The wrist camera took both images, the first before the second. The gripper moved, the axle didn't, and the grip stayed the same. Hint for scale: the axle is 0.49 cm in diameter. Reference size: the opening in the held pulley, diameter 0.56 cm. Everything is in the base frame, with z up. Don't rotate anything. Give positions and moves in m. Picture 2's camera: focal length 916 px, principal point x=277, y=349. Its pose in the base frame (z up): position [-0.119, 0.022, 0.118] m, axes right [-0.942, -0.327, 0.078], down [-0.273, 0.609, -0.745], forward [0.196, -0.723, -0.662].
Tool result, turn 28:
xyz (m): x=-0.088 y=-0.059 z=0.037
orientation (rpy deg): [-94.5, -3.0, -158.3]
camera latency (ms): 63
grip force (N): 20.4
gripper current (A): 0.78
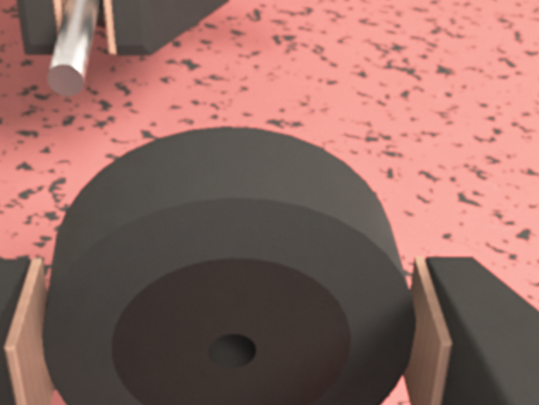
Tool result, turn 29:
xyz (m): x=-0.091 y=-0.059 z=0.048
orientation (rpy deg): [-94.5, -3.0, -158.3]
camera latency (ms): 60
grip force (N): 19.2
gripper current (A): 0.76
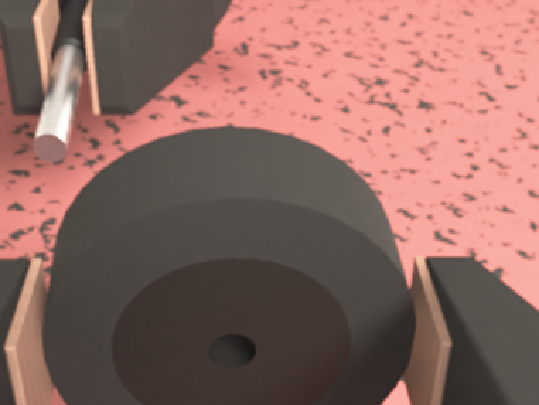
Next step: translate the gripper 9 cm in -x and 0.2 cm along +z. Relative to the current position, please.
x=-0.090 y=0.000 z=0.002
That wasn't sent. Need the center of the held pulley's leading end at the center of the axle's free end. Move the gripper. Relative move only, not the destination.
x=0.034 y=-0.015 z=0.001
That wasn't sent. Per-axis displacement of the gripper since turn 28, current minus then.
x=-0.003 y=0.000 z=0.011
